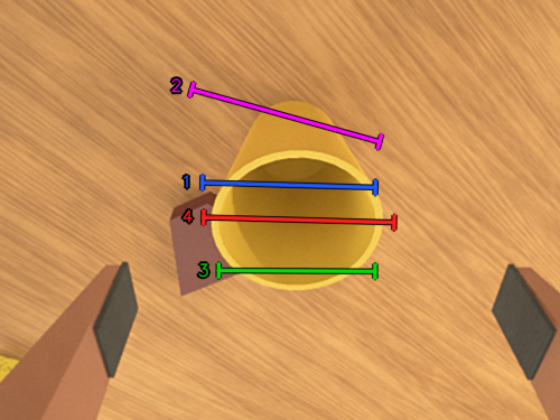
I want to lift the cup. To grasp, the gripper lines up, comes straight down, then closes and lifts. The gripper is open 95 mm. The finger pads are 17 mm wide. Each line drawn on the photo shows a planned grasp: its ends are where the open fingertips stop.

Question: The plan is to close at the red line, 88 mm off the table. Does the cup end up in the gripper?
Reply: Yes.
